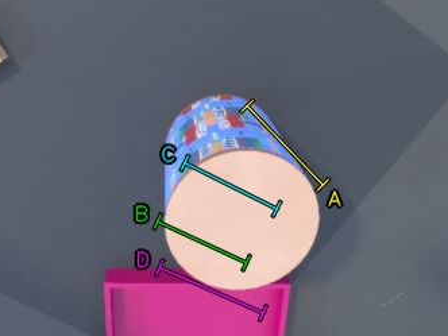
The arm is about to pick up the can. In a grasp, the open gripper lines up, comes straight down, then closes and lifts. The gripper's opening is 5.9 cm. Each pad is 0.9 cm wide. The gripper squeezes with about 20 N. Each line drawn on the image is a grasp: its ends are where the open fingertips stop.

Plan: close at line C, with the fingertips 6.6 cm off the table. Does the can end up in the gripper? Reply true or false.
false
